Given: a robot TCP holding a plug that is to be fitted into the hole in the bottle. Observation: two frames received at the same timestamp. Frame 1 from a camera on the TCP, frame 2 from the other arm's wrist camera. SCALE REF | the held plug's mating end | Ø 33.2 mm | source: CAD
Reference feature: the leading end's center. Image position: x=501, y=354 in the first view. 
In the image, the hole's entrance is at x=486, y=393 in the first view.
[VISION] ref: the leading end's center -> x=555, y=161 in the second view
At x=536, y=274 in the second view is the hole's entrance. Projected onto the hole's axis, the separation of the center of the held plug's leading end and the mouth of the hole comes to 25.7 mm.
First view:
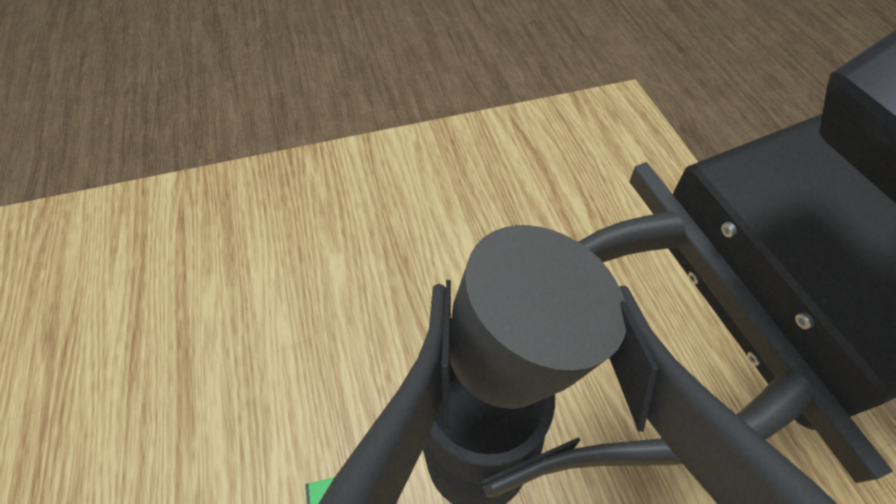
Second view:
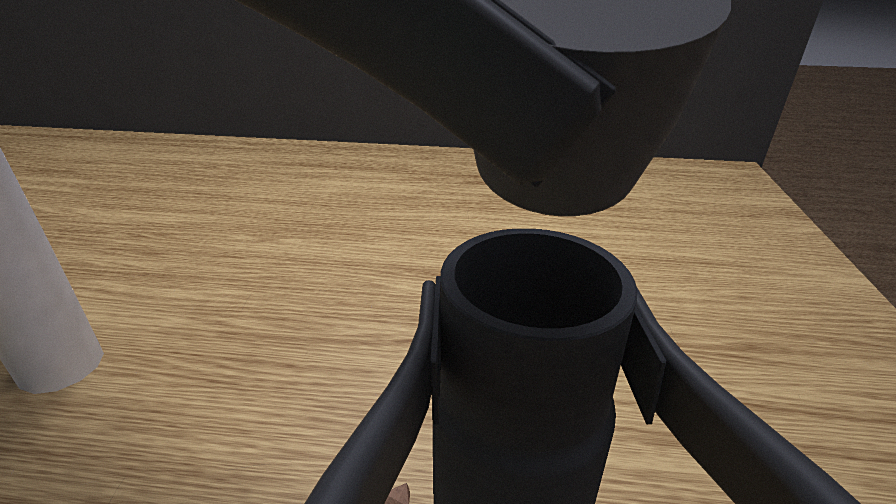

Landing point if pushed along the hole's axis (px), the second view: x=540, y=282
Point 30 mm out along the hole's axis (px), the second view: x=553, y=131
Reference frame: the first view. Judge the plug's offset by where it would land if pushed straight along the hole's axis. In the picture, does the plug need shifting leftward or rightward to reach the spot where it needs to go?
It needs shifting leftward.
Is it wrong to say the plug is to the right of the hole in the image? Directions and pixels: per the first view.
No
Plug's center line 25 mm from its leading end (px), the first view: x=540, y=300
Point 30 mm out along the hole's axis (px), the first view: x=492, y=353
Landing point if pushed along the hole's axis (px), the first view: x=495, y=388
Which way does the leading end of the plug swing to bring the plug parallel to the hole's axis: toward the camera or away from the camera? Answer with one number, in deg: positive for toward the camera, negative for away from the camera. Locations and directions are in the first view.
-9
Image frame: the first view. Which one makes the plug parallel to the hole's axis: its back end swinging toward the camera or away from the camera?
Toward
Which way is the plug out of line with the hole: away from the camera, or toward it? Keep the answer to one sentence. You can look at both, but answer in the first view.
It is out of line away from the camera.
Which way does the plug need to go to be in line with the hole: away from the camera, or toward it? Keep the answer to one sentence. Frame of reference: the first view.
It needs to go toward the camera.
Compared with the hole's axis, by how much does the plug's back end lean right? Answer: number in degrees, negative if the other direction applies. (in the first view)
14
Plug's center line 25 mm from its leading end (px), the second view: x=582, y=15
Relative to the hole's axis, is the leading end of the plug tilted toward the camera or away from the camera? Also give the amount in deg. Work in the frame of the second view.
Away, 16 degrees
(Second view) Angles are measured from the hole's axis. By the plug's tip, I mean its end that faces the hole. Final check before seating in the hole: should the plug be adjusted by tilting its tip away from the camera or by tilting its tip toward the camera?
It should be adjusted by tilting its tip 16° toward the camera.
